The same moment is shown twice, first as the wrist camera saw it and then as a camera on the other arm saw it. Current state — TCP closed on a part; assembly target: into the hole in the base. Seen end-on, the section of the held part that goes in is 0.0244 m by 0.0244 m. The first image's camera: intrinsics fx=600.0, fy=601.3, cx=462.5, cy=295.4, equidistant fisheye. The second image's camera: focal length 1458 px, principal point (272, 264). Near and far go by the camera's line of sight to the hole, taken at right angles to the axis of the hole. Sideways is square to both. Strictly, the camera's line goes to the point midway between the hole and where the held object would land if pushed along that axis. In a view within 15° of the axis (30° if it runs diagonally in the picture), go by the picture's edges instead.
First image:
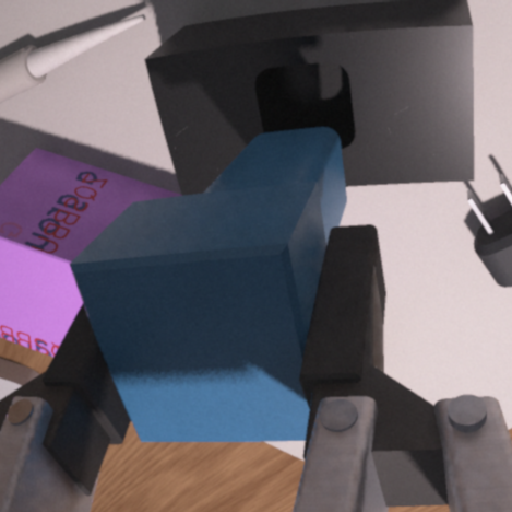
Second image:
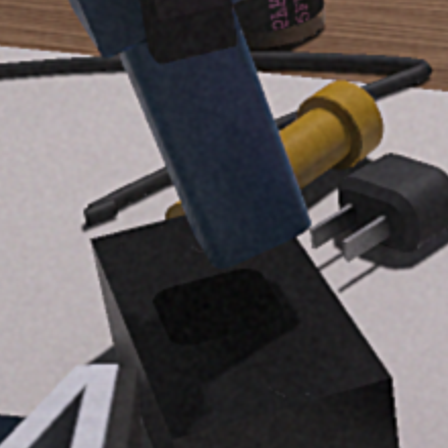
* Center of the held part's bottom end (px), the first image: (298, 174)
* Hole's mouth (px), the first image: (305, 109)
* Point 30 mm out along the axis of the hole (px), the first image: (283, 159)
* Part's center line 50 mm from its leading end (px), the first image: (251, 258)
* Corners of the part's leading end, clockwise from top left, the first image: (248, 135), (338, 125), (348, 212), (263, 219)
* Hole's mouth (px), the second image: (217, 305)
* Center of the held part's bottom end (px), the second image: (251, 227)
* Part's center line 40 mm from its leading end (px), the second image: (192, 75)
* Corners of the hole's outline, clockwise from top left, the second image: (148, 292), (256, 264), (289, 319), (174, 350)
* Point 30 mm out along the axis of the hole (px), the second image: (197, 192)
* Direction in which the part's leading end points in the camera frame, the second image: [0.31, 0.80, 0.52]
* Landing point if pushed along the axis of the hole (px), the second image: (261, 294)
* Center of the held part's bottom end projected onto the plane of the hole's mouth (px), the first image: (310, 143)
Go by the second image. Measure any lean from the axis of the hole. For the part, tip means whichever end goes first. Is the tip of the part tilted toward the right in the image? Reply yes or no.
yes
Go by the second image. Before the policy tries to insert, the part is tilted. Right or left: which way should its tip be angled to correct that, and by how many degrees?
Left, 11 degrees
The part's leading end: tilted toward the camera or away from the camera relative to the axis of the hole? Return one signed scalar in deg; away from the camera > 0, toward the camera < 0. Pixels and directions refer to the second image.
1
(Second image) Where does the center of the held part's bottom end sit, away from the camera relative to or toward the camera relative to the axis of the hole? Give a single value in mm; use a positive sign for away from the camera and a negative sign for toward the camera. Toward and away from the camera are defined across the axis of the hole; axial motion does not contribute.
1.9
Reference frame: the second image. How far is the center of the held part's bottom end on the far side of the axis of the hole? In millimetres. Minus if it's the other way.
1.9
